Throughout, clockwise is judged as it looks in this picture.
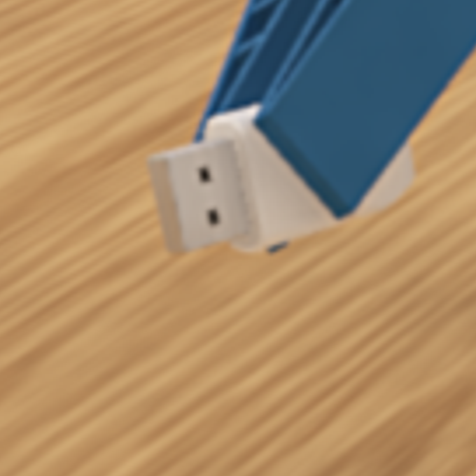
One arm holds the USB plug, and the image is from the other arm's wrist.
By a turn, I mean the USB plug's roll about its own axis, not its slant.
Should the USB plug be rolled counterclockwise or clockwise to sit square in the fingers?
Counterclockwise
